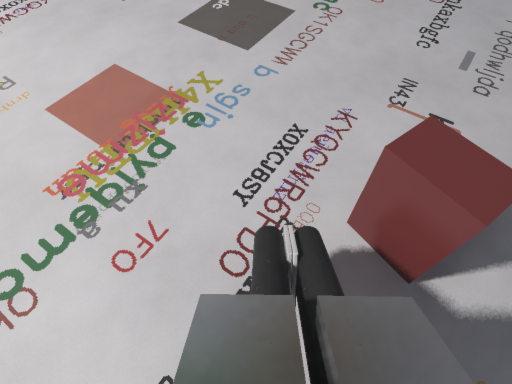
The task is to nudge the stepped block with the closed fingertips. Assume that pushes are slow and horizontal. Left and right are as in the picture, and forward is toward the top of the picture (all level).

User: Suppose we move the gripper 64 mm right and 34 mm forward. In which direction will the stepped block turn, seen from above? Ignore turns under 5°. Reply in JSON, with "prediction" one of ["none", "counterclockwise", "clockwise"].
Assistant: {"prediction": "clockwise"}
